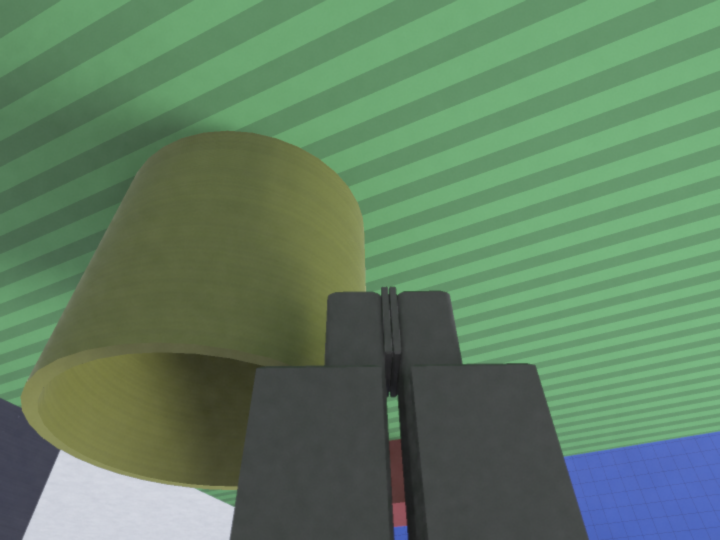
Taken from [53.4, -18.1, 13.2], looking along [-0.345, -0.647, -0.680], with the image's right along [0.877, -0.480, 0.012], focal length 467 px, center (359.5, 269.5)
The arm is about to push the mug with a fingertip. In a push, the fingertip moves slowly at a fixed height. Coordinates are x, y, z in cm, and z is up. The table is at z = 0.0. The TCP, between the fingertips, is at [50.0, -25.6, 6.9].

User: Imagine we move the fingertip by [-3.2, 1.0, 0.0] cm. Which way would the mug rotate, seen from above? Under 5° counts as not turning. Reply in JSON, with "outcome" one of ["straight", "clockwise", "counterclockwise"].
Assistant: {"outcome": "counterclockwise"}

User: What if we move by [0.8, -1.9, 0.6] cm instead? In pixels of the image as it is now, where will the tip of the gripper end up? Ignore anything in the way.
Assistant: [456, 364]
